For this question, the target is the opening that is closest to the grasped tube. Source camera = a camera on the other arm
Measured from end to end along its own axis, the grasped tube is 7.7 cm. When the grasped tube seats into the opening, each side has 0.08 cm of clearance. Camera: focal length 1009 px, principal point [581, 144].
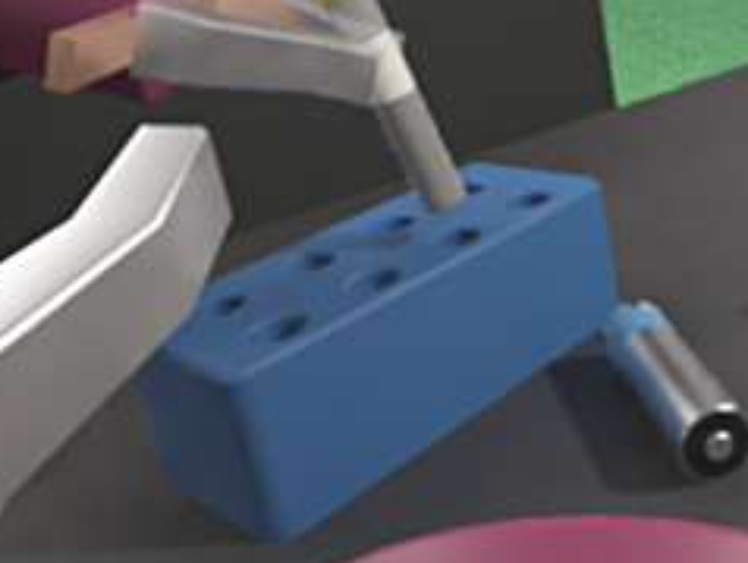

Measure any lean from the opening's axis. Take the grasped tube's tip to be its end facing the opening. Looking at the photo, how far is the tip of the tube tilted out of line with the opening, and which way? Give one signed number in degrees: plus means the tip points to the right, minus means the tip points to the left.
12.8°
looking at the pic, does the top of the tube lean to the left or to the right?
left
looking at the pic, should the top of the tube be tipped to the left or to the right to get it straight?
right
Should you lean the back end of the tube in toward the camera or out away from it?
toward
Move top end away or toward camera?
toward
